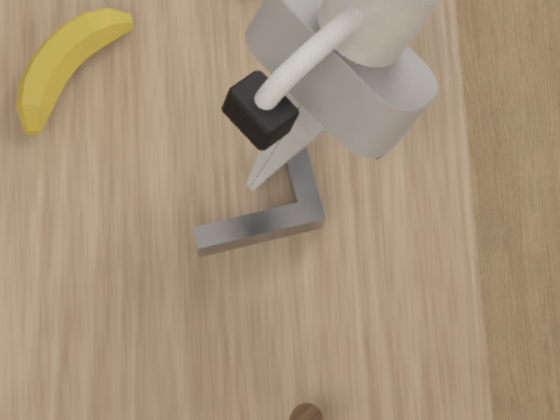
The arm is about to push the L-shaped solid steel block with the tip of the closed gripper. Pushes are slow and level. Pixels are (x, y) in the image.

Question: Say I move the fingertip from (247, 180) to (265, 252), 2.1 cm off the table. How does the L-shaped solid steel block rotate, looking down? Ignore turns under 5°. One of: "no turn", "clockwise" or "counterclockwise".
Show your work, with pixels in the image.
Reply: In the image, it goes mostly down.
The center of mass is at (274, 201).
The push's line passes left of the center of mass.
Pushing down, left of the center of mass, turns it counterclockwise.
Answer: counterclockwise
